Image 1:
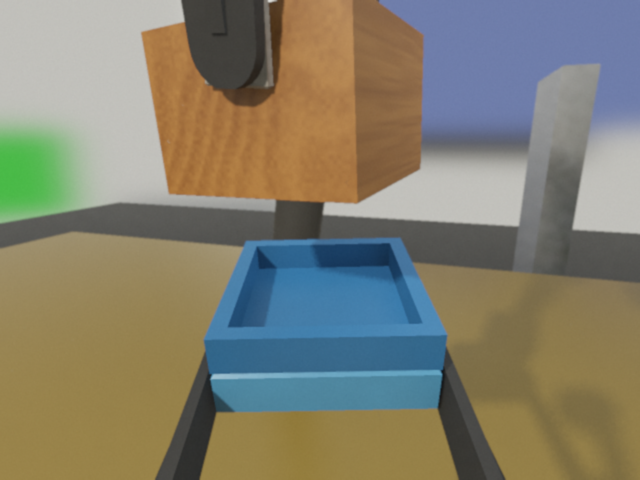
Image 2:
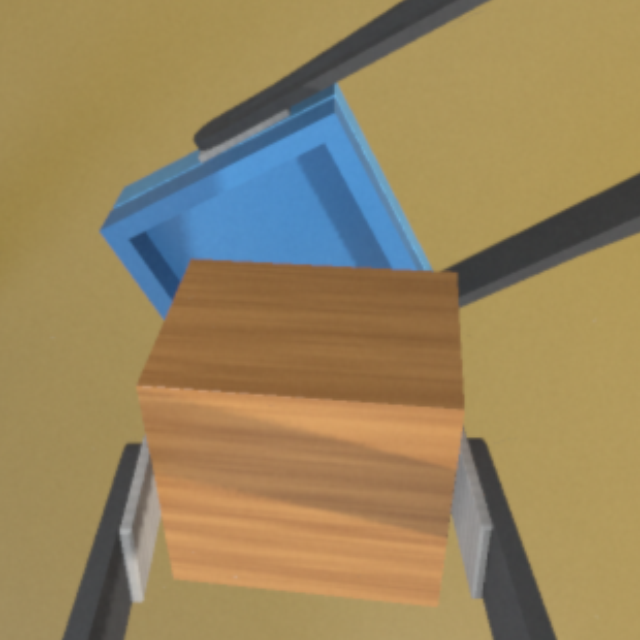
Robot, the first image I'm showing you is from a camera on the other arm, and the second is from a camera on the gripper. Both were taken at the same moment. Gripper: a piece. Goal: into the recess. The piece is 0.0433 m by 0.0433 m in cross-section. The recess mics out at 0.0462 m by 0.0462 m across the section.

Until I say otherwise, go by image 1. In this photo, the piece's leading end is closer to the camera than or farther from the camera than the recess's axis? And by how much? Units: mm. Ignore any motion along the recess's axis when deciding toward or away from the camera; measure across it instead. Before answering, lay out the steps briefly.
Image 1: leading end at [306, 180], recess at [323, 277]
Image 2: leading end at [322, 365], recess at [277, 281]
Let g be the gap along the axis, d the offset away from image 1's camera, and s the offset to the right in image 1
s ≈ -3.8 mm
In image 1 it looks 22.8 mm out along the axis: 0.87 g + 0.49 d + 0.01 s = 22.8
In image 2 it looks 9.7 mm across the axis (right is positive): -0.81 d - 0.59 s = 9.7
Solving: g = 31.4 mm, d = -9.2 mm
Answer: 9.2 mm closer
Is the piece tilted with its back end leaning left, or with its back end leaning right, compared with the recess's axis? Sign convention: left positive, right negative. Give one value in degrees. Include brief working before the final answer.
Leading end at [306, 180]
30 mm back along its center line: [297, 39]
If it were straight, that would be at [300, 37]
The difference has a component of 4.1 px left
At about 4.8 px/mm, that's 4.1 / 4.8 = 0.9 mm
Its back end leans asin(0.9 / 30) = 2° that way, so its leading end points right
Answer: 2
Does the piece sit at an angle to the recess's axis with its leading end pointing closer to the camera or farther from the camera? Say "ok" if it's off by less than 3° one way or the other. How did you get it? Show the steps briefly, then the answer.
If it were straight, the piece would be seen about 75° from end-on
It's seen about 82° from end-on
Its back end leans 82 - 75 = 7° farther from the camera, so its leading end points closer to the camera
Answer: Closer
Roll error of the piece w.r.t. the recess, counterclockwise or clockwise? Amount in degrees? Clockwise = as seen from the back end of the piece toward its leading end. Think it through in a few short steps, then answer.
Across its leading end, its midline runs from [234, 179] to [396, 182]
Matched to the recess, that would run from [215, 185] to [398, 175]
So it's rolled about 27° clockwise
Answer: 27° clockwise
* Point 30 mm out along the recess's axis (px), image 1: [321, 176]
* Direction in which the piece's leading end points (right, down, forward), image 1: [0.05, 0.95, 0.29]
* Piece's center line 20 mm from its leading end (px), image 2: [308, 449]
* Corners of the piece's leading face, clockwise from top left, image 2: [191, 258], [456, 272], [435, 459], [213, 441]
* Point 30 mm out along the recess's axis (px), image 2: [267, 365]
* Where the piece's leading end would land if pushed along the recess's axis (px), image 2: [324, 277]
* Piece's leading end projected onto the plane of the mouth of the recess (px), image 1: [310, 294]
